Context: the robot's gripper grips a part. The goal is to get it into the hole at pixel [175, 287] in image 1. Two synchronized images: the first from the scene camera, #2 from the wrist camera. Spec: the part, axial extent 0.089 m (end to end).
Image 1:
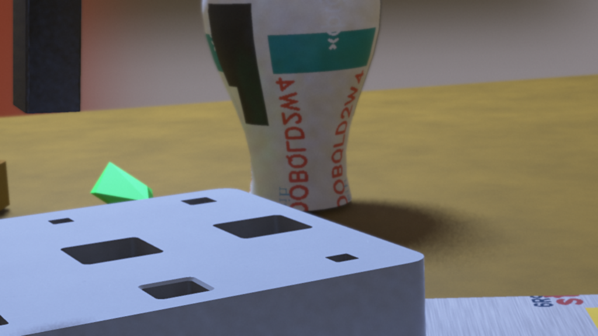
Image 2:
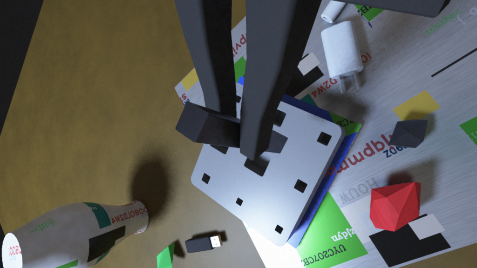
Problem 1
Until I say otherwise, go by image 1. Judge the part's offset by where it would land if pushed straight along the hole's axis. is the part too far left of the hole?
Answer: yes
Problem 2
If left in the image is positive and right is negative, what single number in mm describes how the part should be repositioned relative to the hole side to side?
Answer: -26.3 mm
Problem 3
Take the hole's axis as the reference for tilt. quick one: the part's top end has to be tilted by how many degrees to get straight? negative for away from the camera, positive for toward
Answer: -3°
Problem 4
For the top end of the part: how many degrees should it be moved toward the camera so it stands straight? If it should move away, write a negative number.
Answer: -3°
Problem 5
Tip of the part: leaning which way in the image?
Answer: Left
